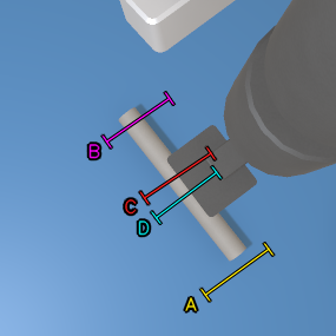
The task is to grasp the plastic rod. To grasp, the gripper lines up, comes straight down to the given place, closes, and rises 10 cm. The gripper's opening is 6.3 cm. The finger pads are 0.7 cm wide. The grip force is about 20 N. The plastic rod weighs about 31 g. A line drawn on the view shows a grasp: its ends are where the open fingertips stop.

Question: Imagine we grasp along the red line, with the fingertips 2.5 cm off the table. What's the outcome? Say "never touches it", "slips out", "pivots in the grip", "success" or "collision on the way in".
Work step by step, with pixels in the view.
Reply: Open fingertips: (144, 197) and (210, 153)
Way in: clear.
Between the pads: nothing. They close 0.8 cm short of it.
Answer: never touches it
